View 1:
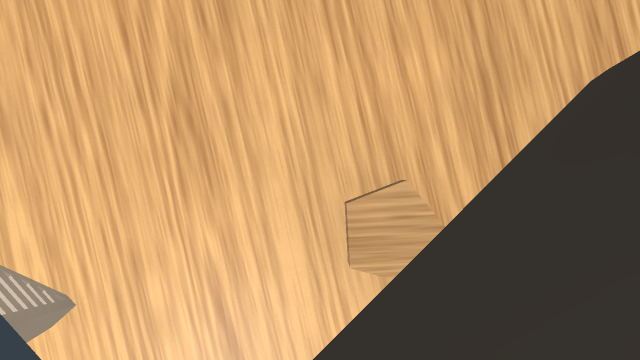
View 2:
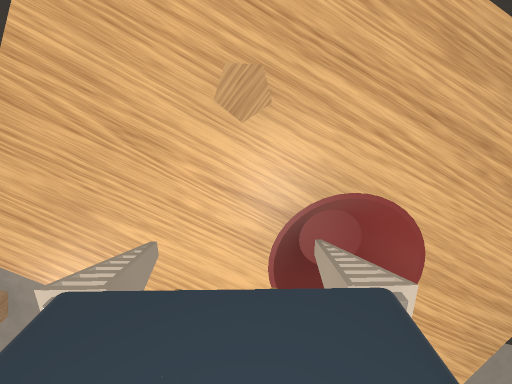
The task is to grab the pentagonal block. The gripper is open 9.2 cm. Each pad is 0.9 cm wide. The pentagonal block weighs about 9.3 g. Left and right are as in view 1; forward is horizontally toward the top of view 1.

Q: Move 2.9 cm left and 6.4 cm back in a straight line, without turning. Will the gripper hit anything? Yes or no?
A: No
